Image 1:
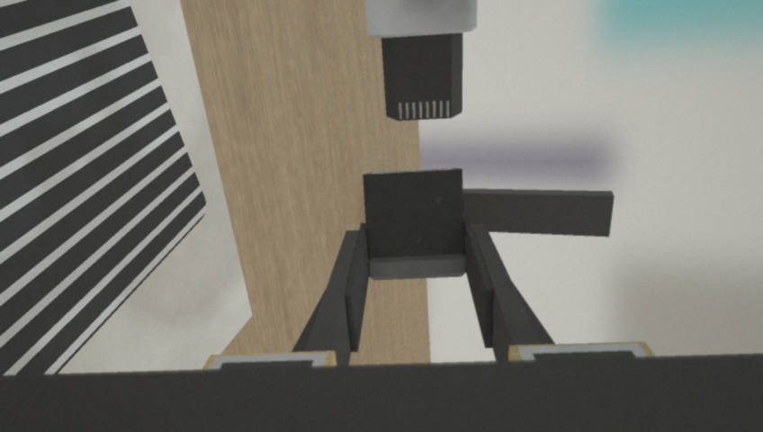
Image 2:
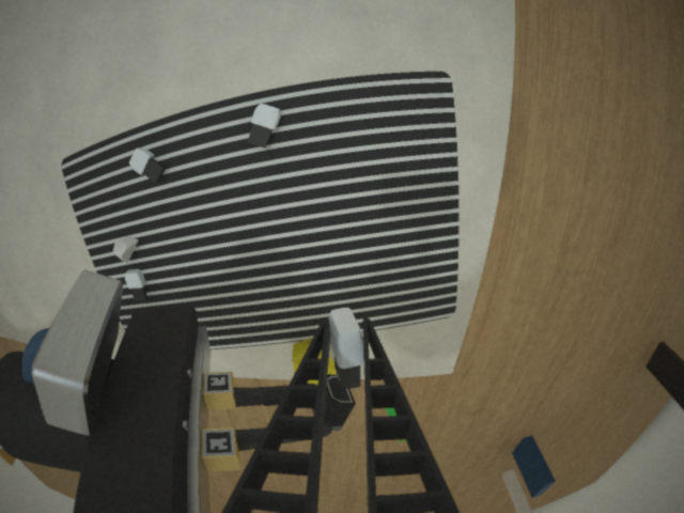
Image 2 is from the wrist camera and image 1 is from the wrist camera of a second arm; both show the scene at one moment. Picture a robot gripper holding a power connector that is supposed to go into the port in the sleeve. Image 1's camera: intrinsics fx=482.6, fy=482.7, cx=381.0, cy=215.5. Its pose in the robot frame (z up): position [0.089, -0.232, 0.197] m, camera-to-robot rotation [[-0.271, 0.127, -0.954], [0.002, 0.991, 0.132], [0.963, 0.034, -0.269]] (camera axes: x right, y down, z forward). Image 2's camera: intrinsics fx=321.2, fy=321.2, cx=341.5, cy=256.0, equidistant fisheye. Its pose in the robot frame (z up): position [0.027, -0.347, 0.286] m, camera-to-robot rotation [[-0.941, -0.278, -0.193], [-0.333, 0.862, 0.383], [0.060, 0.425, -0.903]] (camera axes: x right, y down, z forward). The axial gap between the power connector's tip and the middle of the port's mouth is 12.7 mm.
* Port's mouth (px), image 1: (412, 171)
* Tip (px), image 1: (423, 114)
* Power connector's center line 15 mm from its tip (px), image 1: (421, 44)
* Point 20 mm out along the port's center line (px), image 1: (407, 82)
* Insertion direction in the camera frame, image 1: [0.06, 0.99, 0.12]
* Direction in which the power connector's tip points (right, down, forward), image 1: [0.07, 0.88, 0.48]
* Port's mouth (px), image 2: (338, 388)
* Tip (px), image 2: (346, 376)
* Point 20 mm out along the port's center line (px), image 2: (351, 361)
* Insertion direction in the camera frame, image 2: [-0.33, 0.88, 0.33]
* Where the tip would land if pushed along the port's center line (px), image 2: (338, 393)
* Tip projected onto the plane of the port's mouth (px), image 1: (426, 170)

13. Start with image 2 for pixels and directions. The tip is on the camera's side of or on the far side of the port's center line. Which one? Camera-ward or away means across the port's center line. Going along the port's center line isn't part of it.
Camera's side

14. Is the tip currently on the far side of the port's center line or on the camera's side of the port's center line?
Camera's side

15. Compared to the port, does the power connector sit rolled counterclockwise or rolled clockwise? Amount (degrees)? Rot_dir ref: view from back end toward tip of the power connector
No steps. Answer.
1° clockwise

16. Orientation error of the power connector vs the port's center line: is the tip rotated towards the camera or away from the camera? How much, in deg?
13° away

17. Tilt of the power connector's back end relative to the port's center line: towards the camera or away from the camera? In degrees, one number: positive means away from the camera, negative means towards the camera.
-13

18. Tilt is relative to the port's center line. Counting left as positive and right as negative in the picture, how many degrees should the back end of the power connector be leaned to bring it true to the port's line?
-18°

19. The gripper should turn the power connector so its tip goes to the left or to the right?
So the tip goes to the left.

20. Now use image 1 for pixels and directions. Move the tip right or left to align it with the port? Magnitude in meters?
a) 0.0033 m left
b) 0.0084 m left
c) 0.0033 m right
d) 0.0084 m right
a

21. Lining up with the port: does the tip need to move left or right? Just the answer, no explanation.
Left
